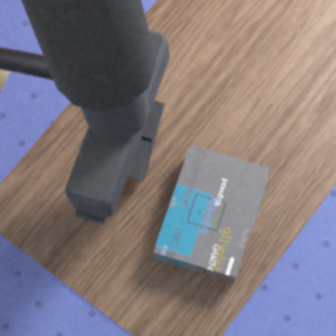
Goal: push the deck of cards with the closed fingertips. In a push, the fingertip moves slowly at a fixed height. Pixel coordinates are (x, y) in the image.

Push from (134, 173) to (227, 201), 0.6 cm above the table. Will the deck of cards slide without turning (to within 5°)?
No
